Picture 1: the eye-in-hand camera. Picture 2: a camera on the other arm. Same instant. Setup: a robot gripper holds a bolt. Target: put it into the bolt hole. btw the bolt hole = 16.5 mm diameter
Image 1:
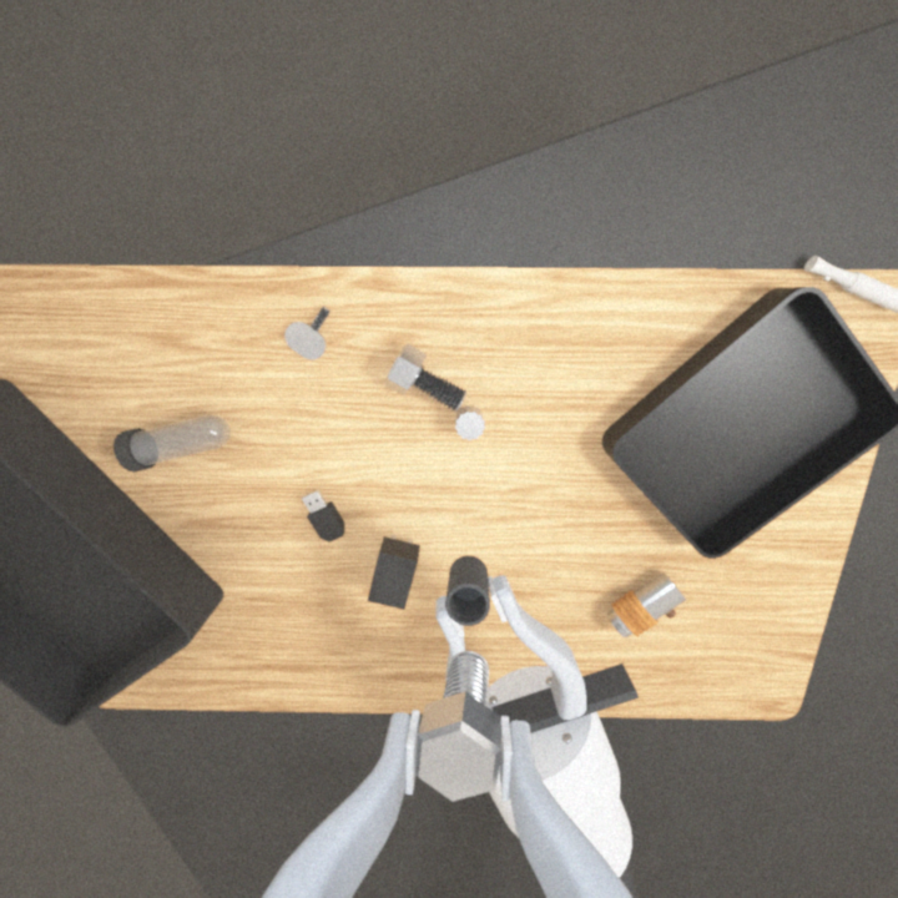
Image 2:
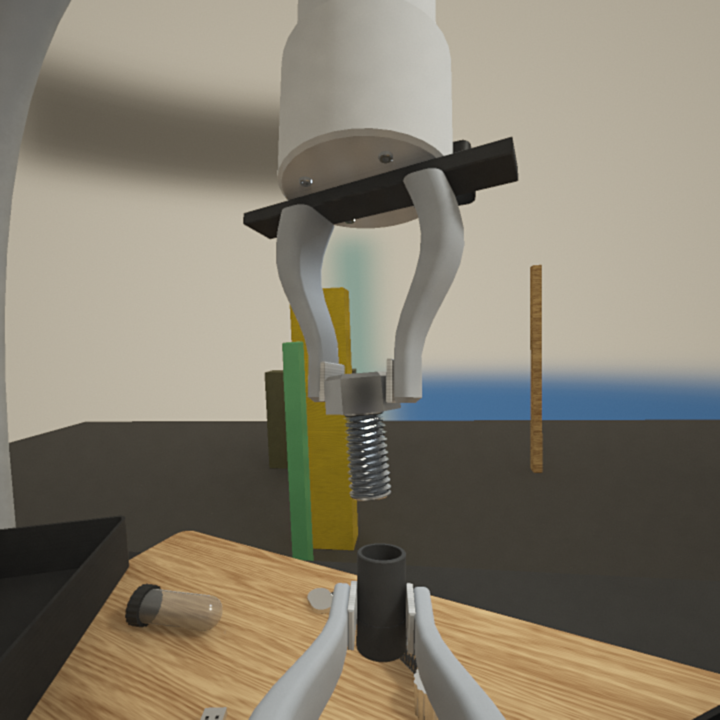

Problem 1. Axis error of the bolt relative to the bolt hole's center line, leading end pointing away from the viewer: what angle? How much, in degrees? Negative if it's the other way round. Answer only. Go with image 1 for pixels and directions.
-4

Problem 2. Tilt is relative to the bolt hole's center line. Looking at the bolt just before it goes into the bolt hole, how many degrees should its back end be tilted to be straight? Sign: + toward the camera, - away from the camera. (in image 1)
+4°

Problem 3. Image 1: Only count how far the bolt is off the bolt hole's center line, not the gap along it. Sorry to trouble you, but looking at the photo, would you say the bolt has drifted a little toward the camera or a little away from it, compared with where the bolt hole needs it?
away

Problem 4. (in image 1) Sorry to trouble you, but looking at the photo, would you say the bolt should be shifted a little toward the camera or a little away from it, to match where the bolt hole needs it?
toward

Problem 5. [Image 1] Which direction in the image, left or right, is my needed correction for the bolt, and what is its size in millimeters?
Left, 1.2 mm

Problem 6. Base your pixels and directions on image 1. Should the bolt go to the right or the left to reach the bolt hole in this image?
The left
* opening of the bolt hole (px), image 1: (467, 605)
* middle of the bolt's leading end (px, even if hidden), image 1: (469, 667)
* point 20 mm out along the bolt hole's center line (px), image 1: (467, 628)
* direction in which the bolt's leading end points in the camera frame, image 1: [0.12, -0.20, 0.97]
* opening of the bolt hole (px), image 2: (381, 552)
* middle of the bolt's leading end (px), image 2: (370, 495)
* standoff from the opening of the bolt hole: 25.1 mm
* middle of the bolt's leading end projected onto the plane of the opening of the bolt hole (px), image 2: (370, 565)
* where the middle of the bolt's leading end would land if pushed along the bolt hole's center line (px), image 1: (469, 634)
